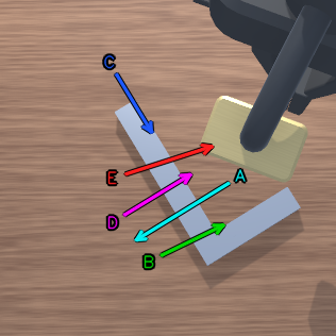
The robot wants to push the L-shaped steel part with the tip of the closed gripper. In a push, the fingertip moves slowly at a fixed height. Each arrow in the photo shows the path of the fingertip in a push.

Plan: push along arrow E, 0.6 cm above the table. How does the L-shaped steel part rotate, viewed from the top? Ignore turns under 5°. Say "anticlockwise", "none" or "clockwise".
clockwise
